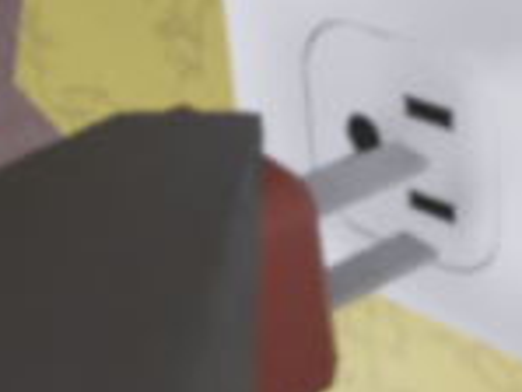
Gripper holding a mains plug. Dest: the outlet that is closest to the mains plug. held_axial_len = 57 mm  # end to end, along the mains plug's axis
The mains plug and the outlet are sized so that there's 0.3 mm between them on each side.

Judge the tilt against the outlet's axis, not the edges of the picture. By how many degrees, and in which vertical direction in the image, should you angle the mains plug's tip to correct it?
3.9° up
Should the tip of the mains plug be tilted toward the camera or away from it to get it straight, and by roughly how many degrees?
Away from the camera, 10.9°
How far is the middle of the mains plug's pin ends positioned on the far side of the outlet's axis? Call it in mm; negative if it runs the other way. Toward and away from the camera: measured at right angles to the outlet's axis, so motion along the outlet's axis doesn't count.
2.0
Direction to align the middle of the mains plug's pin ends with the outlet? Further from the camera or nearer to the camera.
Nearer
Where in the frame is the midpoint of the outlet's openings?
[398, 148]
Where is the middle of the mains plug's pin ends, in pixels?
[393, 184]
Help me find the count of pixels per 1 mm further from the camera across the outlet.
5.3
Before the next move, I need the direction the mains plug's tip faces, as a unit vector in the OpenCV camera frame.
[0.75, -0.40, 0.53]
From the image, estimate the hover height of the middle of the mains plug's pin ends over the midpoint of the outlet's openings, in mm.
1.7
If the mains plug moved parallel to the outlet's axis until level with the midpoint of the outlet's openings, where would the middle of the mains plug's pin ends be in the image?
[402, 179]
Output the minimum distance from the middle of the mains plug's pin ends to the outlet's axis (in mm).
4.1
